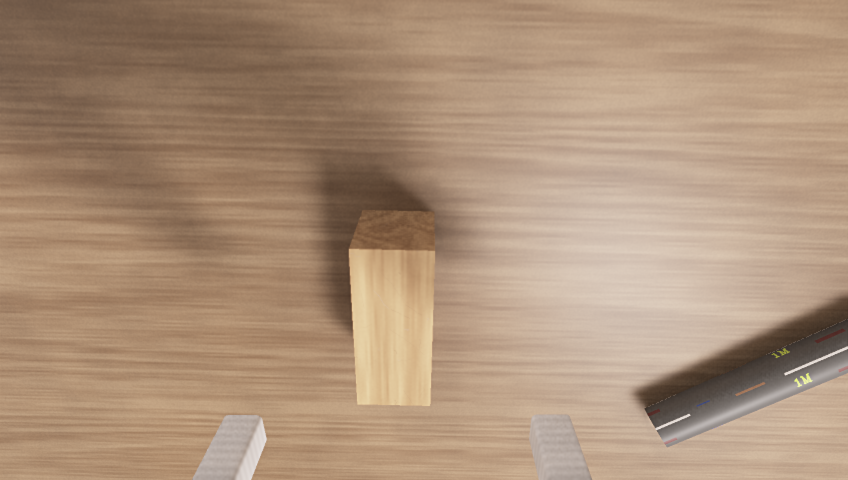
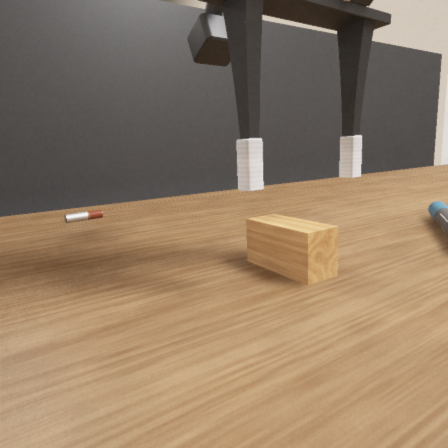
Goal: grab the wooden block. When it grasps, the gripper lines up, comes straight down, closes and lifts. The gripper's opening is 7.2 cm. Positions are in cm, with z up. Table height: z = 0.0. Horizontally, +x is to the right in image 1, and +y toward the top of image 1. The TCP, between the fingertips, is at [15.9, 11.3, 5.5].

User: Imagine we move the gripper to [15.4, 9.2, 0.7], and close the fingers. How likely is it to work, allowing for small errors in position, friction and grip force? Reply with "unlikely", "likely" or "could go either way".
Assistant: could go either way

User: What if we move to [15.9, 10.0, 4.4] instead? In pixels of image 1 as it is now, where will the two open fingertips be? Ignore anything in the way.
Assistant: [282, 430] and [518, 430]

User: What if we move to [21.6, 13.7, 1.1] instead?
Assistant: [465, 271] and [681, 270]
